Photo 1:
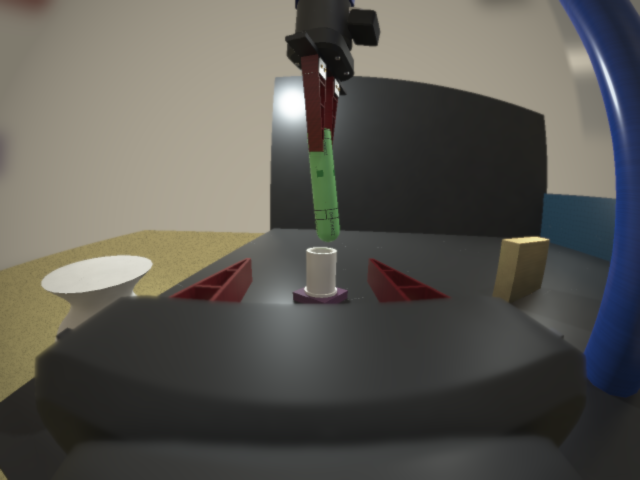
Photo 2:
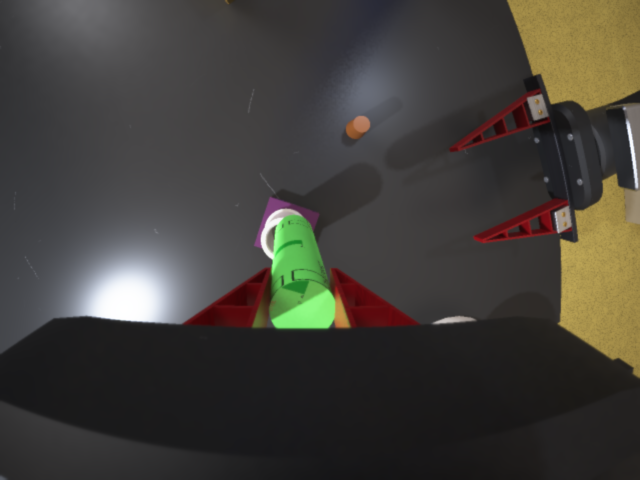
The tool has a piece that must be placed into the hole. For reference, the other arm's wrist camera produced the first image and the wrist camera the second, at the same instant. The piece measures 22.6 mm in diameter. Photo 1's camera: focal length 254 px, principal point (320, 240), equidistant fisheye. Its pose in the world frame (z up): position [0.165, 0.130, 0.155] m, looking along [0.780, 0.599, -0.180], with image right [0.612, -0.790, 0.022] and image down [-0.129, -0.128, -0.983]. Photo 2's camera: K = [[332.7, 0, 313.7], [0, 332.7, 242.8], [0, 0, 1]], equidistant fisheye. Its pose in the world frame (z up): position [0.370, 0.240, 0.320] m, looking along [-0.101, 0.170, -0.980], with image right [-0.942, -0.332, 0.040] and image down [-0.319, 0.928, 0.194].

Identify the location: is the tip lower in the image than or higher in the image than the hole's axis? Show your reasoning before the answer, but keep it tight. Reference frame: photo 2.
Tip at (293, 228), hole at (283, 240)
Gap along the axis ≈ 11.1 mm
Pushed straight in, it lands at (293, 226)
Its miss has a component of 14.1 px toward the top of the picture
Scale that way ≈ 1.46 px/mm
Offset = 14.1 / 1.46 = 9.7 mm
=> higher
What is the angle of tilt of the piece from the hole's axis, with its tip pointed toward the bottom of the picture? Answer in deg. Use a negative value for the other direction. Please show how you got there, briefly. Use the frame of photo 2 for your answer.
Tip at (293, 228)
50 mm back along its center line: (296, 254)
If it were straight, that would be at (291, 243)
The difference has a component of 10.7 px toward the bottom of the picture
At about 1.97 px/mm, that's 10.7 / 1.97 = 5.4 mm
Its rear end leans asin(5.4 / 50) = 6° that way, so its tip points toward the top of the picture
=> -6
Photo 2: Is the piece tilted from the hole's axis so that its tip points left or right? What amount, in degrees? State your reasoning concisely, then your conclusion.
Tip at (293, 228)
50 mm back along its center line: (296, 254)
If it were straight, that would be at (291, 243)
The difference has a component of 5.0 px right
At about 2.01 px/mm, that's 5.0 / 2.01 = 2.5 mm
Its rear end leans asin(2.5 / 50) = 3° that way, so its tip points left
=> 3° left
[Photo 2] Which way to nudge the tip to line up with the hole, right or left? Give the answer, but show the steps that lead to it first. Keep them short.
Tip at (293, 228), hole at (283, 240)
Gap along the axis ≈ 11.1 mm
Pushed straight in, it lands at (293, 226)
Its miss has a component of 10.4 px right
Scale that way ≈ 1.47 px/mm
Offset = 10.4 / 1.47 = 7.1 mm
=> left
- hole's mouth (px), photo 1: (321, 250)
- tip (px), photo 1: (329, 241)
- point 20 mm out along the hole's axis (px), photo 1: (322, 231)
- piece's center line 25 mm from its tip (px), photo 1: (326, 216)
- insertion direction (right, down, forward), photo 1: [-0.02, 0.98, 0.18]
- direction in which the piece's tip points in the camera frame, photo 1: [0.10, 0.98, 0.19]
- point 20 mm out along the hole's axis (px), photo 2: (281, 246)
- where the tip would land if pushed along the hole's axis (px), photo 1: (328, 252)
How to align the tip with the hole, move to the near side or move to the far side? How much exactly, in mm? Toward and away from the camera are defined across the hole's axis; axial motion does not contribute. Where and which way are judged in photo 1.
9.6 mm to the far side
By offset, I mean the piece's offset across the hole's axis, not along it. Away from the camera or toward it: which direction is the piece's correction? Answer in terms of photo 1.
Away from the camera.
